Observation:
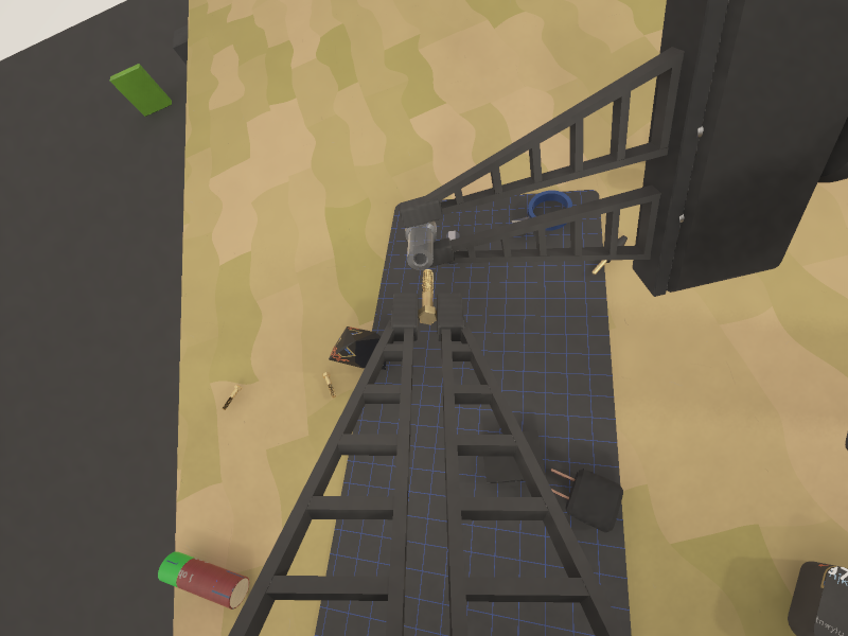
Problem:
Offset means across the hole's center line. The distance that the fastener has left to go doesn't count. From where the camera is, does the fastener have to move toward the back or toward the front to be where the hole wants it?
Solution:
front
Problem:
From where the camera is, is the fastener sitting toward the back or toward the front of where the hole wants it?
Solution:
back
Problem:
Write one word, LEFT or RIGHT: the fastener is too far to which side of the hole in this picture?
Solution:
RIGHT
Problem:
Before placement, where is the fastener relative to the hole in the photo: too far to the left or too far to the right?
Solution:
It's too far to the right.
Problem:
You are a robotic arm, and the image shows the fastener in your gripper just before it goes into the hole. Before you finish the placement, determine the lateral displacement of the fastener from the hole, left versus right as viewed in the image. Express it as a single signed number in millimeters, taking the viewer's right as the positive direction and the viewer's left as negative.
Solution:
+3.1 mm
